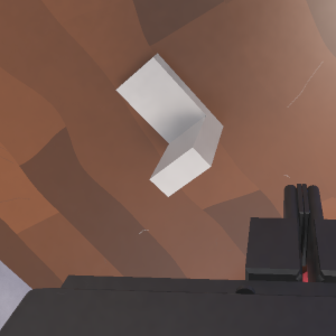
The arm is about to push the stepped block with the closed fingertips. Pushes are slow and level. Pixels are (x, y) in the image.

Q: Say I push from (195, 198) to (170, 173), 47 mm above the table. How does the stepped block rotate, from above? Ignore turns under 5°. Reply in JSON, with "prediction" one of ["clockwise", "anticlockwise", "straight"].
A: {"prediction": "clockwise"}
